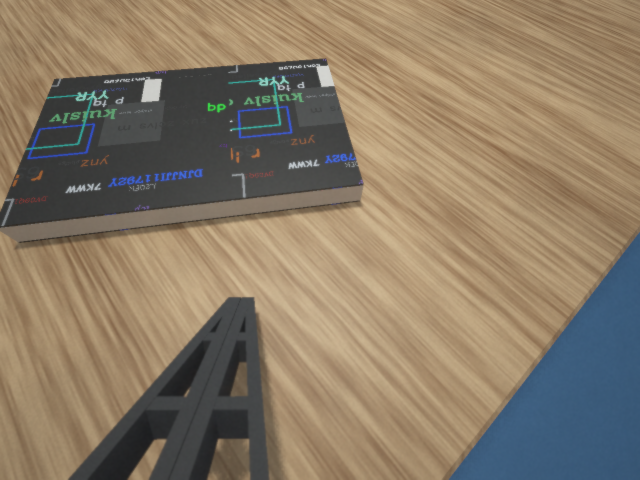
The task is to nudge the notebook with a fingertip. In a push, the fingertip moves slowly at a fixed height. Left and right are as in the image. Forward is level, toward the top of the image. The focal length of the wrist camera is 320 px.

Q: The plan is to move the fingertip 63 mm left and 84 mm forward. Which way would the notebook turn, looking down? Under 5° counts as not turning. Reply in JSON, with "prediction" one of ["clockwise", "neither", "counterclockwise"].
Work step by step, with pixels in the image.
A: The push goes from (242, 305) to (130, 134).
In the image, it goes mostly up.
The center of mass is at (197, 136).
The push's line passes left of the center of mass.
Pushing up, left of the center of mass, turns it clockwise.
Answer: {"prediction": "clockwise"}

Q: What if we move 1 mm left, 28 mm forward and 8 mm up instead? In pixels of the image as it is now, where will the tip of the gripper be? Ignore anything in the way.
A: (243, 225)
